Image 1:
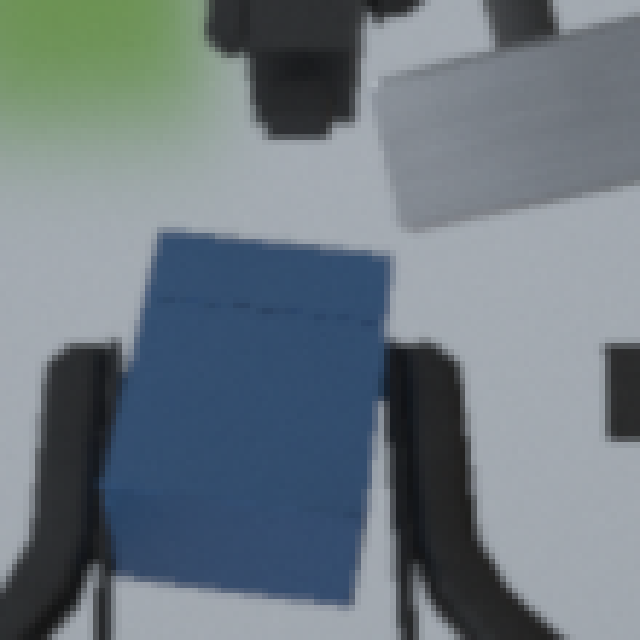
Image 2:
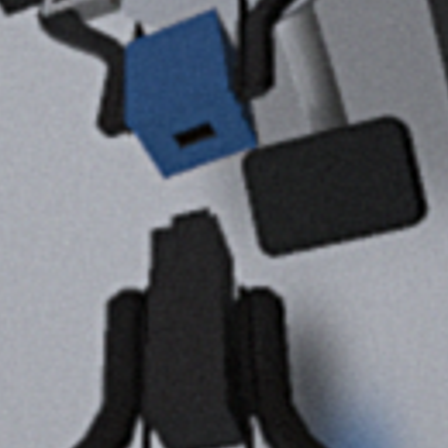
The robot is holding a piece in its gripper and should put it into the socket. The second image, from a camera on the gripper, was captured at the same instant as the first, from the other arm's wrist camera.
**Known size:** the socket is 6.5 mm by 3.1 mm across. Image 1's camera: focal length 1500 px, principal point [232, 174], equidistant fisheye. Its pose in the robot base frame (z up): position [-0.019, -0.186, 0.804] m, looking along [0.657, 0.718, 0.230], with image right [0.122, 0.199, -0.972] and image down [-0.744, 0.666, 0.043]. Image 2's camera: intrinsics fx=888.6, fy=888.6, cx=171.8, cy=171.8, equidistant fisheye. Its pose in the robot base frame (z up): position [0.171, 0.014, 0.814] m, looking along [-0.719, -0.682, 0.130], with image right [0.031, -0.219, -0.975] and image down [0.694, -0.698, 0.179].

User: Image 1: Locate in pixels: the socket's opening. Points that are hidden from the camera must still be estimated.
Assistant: [274, 296]

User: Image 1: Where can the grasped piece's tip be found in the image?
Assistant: [295, 129]

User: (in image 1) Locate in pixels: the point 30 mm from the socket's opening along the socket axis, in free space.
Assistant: [312, 48]

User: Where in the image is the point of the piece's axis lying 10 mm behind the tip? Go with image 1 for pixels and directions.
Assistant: [304, 63]

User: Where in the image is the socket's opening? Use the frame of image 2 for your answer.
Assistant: [194, 135]

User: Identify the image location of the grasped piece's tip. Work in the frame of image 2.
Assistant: [192, 217]

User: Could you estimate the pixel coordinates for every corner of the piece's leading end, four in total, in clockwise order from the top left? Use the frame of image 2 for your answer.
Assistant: [169, 215], [208, 206], [214, 219], [175, 228]

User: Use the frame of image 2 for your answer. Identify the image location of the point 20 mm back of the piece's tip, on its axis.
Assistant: [194, 314]

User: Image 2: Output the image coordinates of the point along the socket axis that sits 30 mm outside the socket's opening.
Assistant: [208, 267]

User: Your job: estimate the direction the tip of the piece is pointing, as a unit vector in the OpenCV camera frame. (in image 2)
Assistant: [0.00, -0.63, 0.78]

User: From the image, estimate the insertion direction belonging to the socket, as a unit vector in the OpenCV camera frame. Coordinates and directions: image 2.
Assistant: [-0.05, -0.69, 0.72]

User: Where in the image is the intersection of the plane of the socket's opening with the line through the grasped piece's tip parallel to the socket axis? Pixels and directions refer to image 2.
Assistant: [183, 124]

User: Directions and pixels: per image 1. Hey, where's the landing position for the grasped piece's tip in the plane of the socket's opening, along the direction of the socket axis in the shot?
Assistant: [265, 318]

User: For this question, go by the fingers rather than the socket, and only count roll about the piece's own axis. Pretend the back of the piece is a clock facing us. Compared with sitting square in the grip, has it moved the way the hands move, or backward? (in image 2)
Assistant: It has moved backward, 17°.

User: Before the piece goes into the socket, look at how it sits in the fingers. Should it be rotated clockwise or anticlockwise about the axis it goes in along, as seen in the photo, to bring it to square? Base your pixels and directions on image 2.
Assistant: It should be rotated clockwise.

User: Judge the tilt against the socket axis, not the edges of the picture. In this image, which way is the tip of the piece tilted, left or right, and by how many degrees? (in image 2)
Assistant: Right, 3 degrees

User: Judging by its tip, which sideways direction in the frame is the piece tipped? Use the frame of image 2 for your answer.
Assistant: Right

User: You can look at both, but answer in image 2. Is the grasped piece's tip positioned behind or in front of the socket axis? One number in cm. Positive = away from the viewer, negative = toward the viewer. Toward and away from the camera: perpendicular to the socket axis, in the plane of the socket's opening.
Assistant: -0.29

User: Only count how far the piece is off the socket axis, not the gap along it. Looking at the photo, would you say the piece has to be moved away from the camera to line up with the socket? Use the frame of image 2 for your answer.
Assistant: Yes

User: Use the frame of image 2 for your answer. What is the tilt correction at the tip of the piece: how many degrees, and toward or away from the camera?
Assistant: 5° toward the camera

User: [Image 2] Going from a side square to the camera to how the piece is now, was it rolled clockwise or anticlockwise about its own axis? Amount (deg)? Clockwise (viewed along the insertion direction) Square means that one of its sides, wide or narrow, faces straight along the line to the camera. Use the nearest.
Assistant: Hard to tell from this view: probably between 5° clockwise and 26° anticlockwise. A closer look or another angle would help.

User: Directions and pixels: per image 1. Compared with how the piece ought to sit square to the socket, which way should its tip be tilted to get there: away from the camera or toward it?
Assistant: Away from the camera

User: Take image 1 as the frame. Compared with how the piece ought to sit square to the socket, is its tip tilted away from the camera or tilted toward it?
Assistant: Toward it
